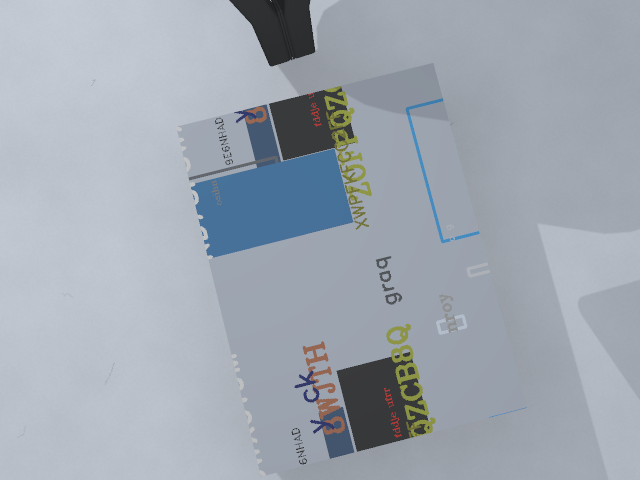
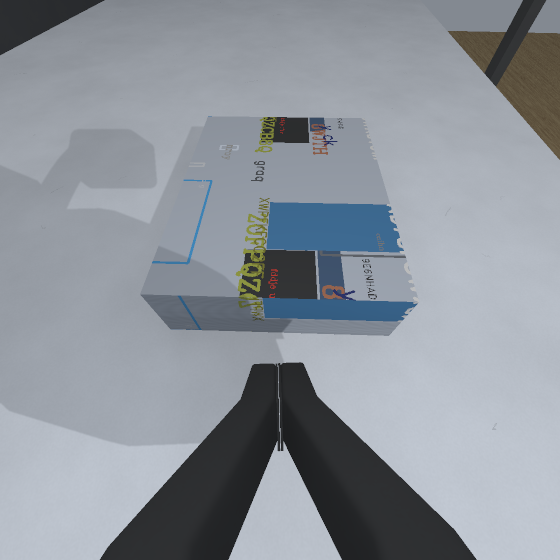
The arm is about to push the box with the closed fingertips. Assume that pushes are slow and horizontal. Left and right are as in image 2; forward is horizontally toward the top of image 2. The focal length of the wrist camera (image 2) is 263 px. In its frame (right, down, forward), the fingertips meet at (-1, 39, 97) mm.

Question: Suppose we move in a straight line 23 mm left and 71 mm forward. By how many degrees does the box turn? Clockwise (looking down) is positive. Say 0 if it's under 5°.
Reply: 15

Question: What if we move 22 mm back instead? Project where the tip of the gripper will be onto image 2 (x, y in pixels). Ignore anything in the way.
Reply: (278, 455)

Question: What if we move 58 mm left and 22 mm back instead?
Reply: (99, 457)

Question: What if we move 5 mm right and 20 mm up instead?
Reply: (295, 368)
